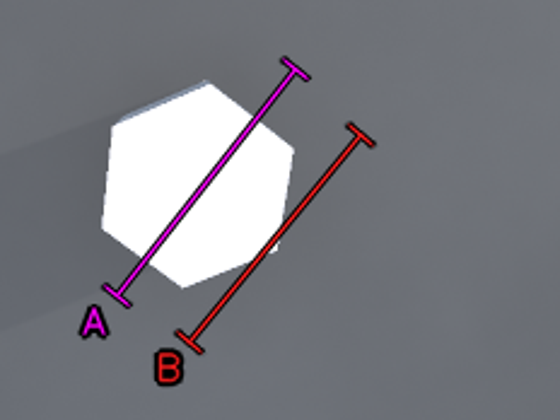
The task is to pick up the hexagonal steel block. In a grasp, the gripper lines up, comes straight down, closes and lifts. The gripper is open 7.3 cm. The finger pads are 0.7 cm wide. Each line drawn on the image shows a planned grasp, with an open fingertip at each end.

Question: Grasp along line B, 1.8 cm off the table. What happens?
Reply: It slips out as the fingers close.
